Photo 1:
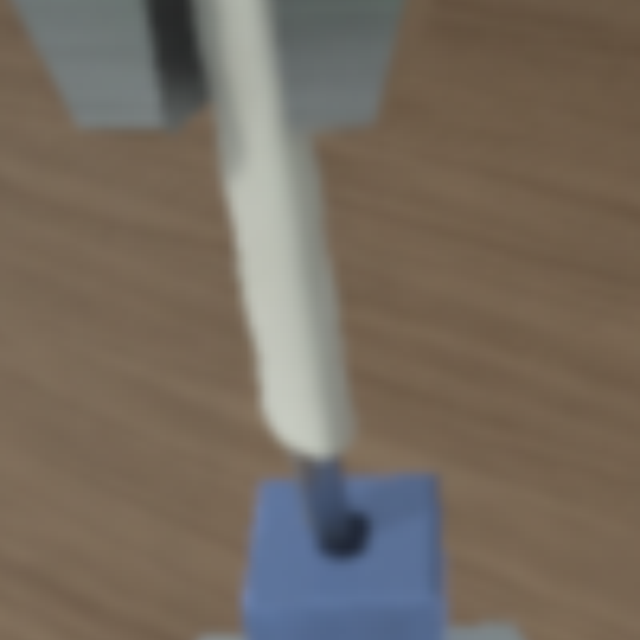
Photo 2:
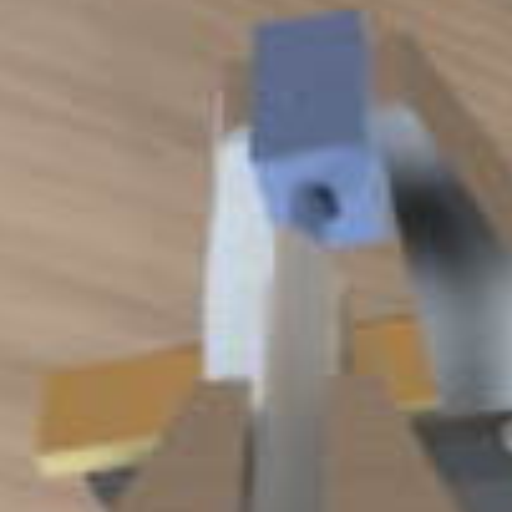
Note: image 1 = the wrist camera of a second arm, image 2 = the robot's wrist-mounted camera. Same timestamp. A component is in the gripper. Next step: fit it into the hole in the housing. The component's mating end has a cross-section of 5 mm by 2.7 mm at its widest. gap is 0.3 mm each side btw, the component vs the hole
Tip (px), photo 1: (326, 524)
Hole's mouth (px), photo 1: (344, 534)
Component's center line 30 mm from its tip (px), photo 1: (258, 103)
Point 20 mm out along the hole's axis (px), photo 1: (316, 267)
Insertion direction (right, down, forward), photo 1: [0.05, 0.82, 0.57]
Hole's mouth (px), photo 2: (321, 203)
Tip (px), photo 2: (308, 200)
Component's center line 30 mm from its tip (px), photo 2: (296, 424)
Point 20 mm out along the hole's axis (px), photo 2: (323, 344)
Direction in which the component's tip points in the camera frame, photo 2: [0.00, -0.75, 0.67]
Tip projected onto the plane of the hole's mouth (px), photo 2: (308, 198)
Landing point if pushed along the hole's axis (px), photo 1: (327, 527)
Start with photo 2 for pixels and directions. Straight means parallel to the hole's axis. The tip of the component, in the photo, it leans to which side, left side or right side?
right
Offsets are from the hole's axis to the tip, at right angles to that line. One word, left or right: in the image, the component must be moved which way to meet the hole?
right
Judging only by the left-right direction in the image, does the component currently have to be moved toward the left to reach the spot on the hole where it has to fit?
No
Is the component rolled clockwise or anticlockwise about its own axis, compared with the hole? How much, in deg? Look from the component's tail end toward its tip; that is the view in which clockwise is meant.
Unclear from this view: probably between 0° and 33° anticlockwise. A closer look or another angle would help.
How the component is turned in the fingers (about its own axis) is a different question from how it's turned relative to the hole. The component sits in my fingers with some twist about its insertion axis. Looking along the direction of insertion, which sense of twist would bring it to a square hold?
Clockwise
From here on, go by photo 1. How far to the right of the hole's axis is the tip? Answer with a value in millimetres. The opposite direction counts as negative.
-1.1
